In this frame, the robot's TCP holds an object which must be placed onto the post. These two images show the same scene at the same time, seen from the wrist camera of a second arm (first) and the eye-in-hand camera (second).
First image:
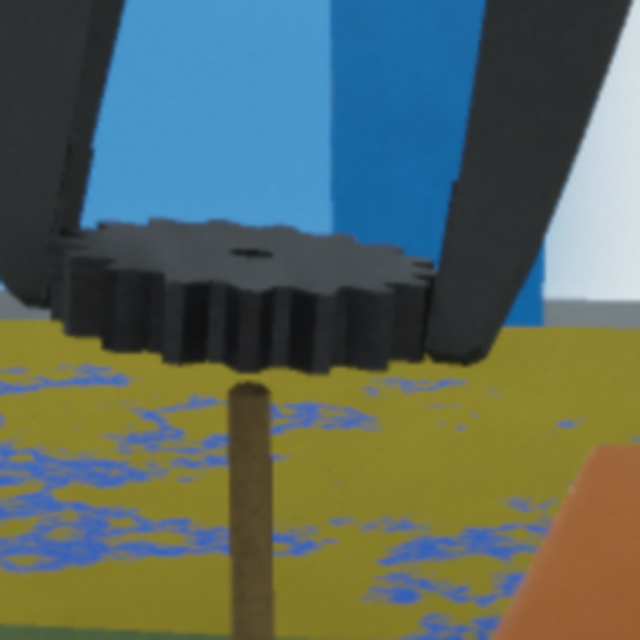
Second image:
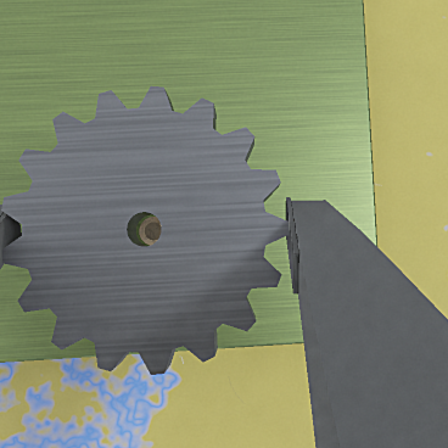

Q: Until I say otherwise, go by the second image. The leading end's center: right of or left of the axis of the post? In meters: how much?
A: Right, 0.0001 m

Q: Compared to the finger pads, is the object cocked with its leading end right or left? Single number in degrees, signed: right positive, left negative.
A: 0

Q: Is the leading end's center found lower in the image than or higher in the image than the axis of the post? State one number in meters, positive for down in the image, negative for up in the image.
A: 0.0000

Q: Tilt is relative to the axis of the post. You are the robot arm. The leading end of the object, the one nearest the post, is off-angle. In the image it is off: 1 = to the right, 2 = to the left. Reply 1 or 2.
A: 1

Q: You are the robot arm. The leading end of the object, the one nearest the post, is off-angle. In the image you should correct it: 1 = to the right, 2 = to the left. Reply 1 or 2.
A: 2

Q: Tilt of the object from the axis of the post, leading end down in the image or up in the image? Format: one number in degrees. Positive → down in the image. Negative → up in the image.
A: 1
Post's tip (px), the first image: (248, 384)
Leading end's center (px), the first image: (247, 330)
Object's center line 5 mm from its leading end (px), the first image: (249, 290)
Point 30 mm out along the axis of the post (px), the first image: (245, 135)
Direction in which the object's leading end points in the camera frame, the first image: [-0.13, 0.95, 0.29]
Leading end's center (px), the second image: (152, 230)
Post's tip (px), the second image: (153, 231)
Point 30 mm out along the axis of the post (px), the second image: (142, 228)
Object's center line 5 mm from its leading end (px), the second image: (148, 230)
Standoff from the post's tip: 0.0066 m
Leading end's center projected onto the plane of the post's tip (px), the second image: (154, 231)
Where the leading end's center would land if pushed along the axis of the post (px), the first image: (248, 383)
